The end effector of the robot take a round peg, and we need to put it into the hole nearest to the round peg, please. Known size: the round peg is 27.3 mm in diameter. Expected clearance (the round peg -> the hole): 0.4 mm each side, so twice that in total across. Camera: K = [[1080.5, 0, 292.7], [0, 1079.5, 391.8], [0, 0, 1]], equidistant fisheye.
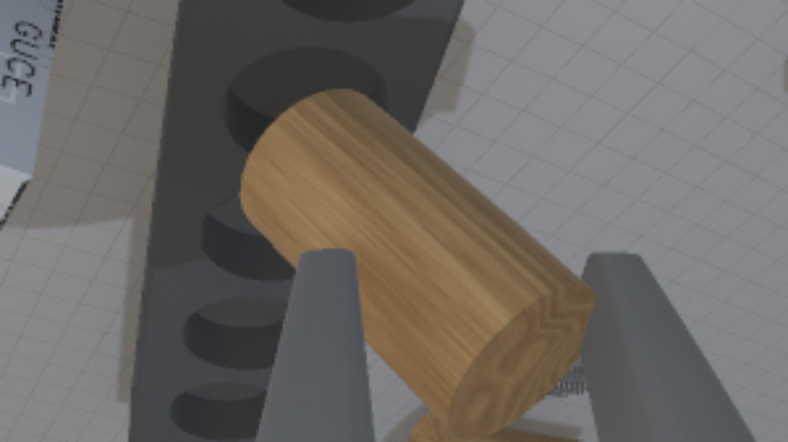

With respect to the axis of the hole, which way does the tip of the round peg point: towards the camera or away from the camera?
away
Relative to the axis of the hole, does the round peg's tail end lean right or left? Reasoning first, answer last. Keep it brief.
Tip at (312, 163)
50 mm back along its center line: (525, 364)
If it were straight, that would be at (328, 441)
The difference has a component of 202.7 px right
At about 7.46 px/mm, that's 202.7 / 7.46 = 27.2 mm
Its tail end leans asin(27.2 / 50) = 33° that way, so its tip points left
=> right
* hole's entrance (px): (307, 110)
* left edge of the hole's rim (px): (223, 115)
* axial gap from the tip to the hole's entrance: 11.9 mm
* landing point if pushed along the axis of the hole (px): (309, 111)
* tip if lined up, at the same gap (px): (310, 162)
